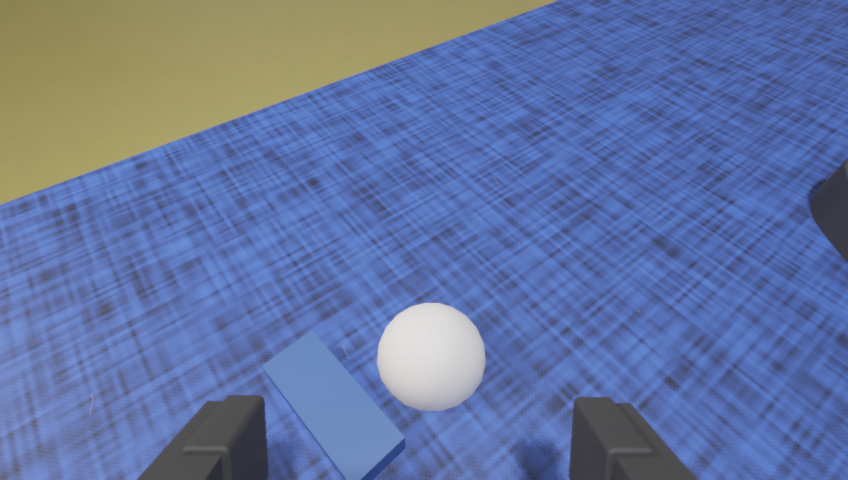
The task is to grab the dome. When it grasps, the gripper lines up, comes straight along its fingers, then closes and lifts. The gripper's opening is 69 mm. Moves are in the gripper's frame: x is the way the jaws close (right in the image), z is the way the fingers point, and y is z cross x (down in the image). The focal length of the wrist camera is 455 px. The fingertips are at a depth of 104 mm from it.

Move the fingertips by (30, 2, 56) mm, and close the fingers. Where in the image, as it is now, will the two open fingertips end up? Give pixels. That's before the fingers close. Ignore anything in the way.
(406, 347) and (603, 348)

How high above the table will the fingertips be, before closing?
13 mm

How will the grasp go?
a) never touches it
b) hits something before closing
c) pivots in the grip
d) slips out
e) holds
b

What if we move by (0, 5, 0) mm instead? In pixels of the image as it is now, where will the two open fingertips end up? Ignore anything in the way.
(268, 455) and (569, 457)

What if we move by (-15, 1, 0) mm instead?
(201, 442) and (504, 443)

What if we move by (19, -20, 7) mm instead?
(353, 342) and (646, 343)

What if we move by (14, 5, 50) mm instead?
(360, 362) and (564, 363)

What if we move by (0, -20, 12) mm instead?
(280, 334) and (559, 336)

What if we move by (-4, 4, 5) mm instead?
(258, 438) and (545, 439)
